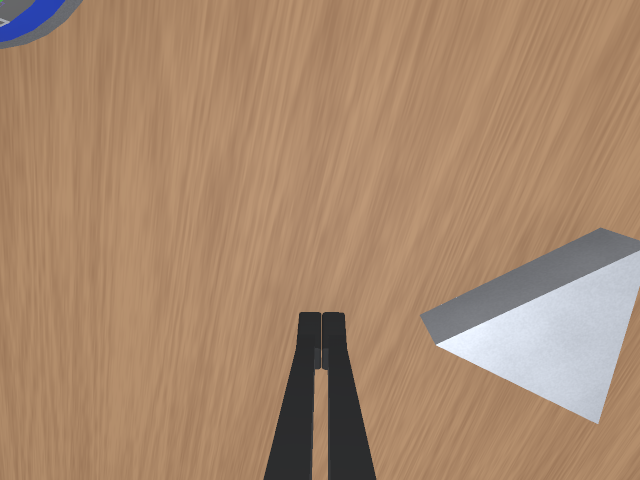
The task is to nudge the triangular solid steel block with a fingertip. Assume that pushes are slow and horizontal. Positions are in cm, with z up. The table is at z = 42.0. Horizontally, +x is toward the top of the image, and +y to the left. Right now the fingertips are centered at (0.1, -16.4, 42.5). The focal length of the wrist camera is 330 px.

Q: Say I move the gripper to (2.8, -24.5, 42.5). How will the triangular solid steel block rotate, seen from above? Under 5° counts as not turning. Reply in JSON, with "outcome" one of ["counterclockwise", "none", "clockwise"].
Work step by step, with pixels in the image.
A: The push goes from (321, 321) to (559, 254).
In the image, it goes mostly right.
The center of mass is at (541, 327). Projected to the push's height, it's at (533, 320).
The push's line passes above the center of mass.
Pushing right, above the center of mass, turns it clockwise.
Answer: {"outcome": "clockwise"}

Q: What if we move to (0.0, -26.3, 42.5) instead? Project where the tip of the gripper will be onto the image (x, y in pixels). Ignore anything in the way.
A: (591, 327)

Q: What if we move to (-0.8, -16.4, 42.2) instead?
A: (321, 339)
